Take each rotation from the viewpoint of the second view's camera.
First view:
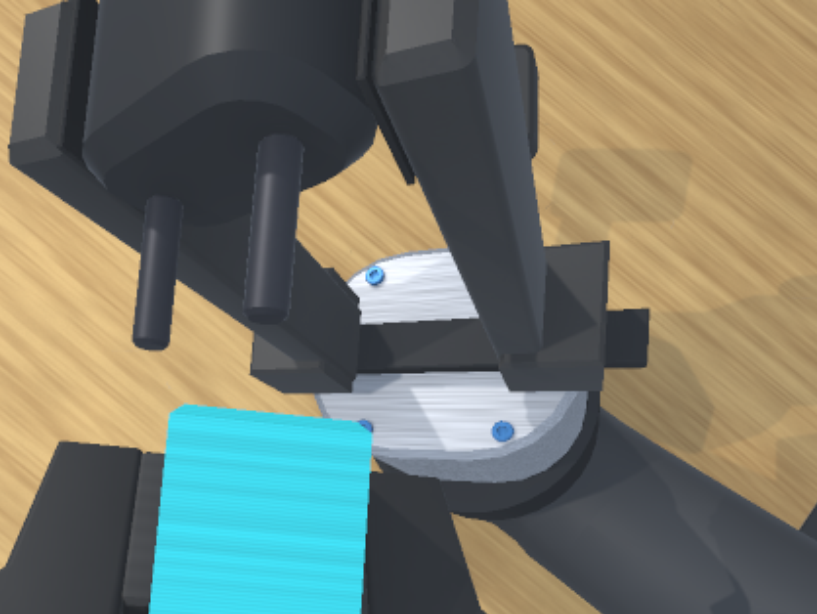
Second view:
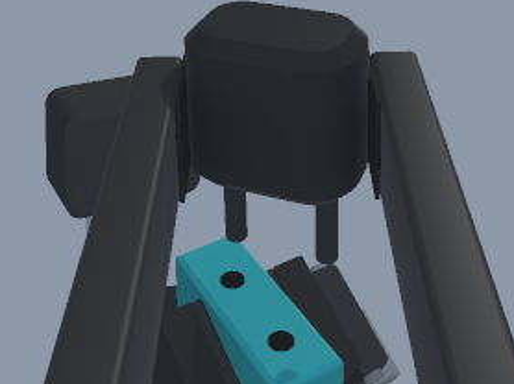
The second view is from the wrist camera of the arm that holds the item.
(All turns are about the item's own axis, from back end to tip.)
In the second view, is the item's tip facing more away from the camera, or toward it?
away
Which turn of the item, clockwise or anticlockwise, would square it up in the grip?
anticlockwise
